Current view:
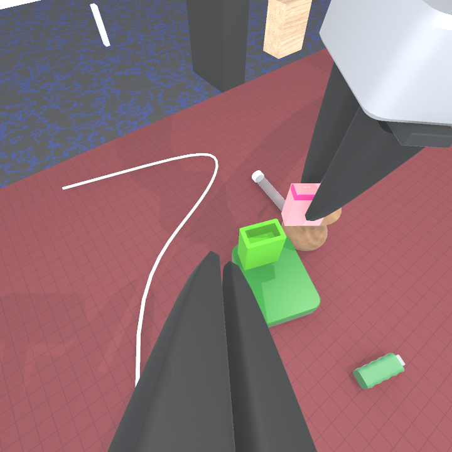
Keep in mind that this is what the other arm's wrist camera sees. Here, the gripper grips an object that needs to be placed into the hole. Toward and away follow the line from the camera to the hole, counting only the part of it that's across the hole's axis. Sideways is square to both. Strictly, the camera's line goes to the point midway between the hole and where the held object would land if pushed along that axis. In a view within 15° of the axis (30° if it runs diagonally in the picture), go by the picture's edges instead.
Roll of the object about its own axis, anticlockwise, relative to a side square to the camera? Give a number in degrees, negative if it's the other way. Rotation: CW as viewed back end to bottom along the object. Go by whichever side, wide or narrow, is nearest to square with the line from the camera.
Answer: 31
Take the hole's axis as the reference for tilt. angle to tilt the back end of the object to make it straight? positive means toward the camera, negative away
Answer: +7°
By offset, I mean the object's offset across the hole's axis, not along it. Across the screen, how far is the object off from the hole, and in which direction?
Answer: 27 mm to the right
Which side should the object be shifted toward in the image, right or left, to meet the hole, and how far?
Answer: Left, 27 mm
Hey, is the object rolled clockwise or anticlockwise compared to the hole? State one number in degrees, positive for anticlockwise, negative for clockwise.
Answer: -14
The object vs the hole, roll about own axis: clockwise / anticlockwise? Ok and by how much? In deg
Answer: 14° clockwise
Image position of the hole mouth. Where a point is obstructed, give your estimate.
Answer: (262,233)
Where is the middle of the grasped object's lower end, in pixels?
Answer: (299,220)
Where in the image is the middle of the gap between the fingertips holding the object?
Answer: (305,207)
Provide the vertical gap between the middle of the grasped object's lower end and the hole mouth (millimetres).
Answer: 25
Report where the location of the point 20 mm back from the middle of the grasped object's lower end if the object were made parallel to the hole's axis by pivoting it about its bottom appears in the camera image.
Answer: (305,205)
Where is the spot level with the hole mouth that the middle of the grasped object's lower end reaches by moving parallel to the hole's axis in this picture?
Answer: (293,235)
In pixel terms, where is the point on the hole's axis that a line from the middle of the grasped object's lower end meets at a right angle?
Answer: (266,217)
